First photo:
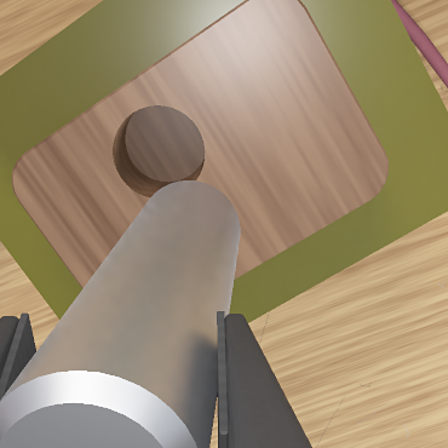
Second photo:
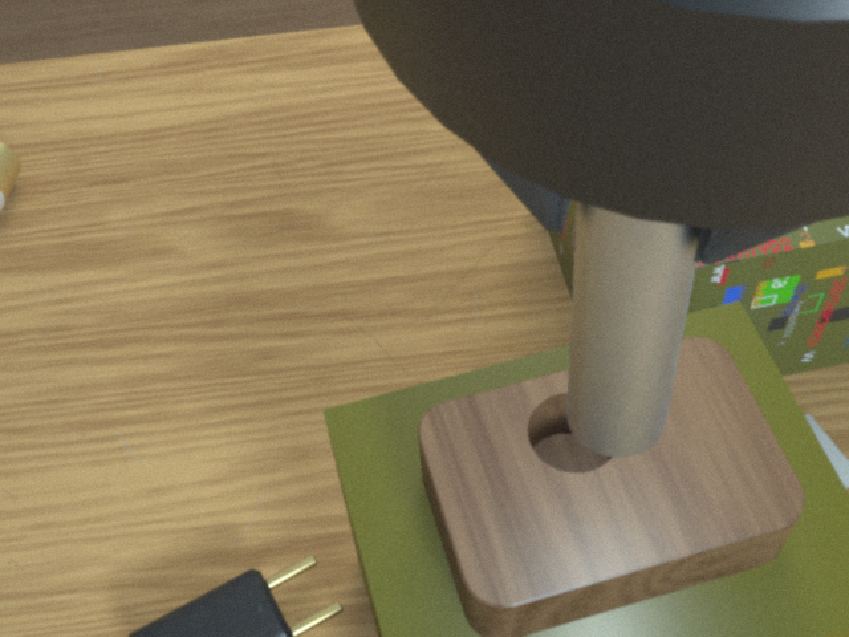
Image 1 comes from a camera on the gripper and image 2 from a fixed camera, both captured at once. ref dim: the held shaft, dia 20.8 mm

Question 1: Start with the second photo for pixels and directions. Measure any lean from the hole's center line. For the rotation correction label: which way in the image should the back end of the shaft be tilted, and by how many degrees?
Right, 2.3°
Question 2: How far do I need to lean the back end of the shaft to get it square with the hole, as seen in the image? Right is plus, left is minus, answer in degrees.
2.3°
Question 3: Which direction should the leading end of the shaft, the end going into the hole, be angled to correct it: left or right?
left
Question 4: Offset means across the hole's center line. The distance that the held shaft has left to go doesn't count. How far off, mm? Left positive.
-8.7 mm
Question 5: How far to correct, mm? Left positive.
8.7 mm
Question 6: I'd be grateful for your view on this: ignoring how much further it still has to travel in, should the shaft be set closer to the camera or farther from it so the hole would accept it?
farther
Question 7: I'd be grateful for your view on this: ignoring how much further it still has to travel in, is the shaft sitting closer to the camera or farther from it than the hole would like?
closer
